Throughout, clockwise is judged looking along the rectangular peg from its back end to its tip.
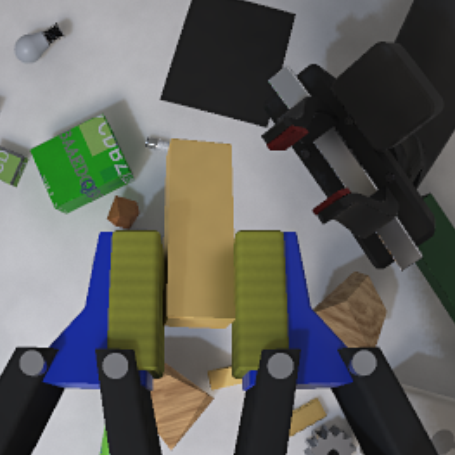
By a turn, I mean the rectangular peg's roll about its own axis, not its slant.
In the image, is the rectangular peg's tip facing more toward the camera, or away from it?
Away

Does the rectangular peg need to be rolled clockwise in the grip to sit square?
No
